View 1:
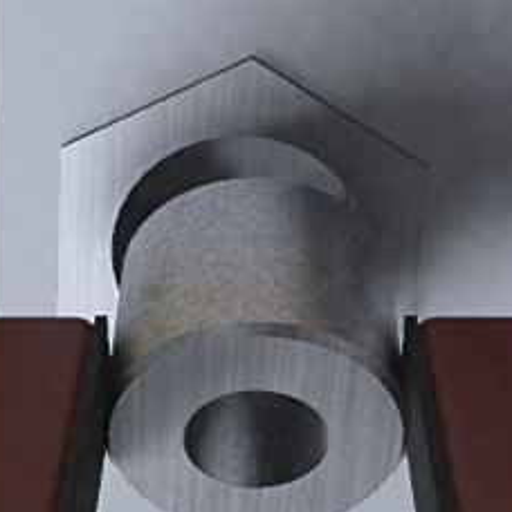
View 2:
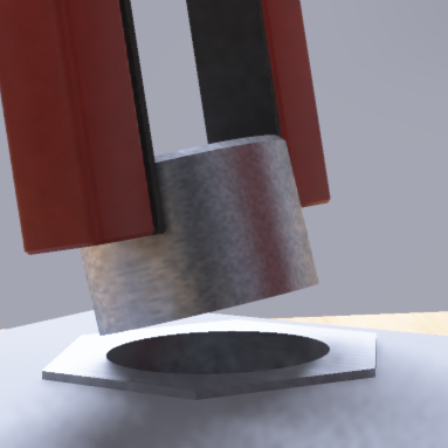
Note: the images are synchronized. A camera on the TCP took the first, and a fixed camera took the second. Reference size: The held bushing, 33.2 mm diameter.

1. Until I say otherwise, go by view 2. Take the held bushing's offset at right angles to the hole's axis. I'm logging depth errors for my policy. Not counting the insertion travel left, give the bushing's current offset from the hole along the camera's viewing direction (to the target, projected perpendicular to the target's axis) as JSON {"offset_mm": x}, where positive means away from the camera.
{"offset_mm": -1.8}
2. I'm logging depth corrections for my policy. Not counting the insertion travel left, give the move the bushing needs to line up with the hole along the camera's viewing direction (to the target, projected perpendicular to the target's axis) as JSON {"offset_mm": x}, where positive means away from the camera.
{"offset_mm": 1.8}
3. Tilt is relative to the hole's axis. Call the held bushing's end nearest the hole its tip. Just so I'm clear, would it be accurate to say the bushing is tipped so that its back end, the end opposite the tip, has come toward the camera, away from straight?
No
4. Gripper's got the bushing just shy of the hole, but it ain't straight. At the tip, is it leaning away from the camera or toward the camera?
Toward
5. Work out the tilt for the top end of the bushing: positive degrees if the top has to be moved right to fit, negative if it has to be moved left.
+12°
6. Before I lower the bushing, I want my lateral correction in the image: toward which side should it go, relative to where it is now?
The right.
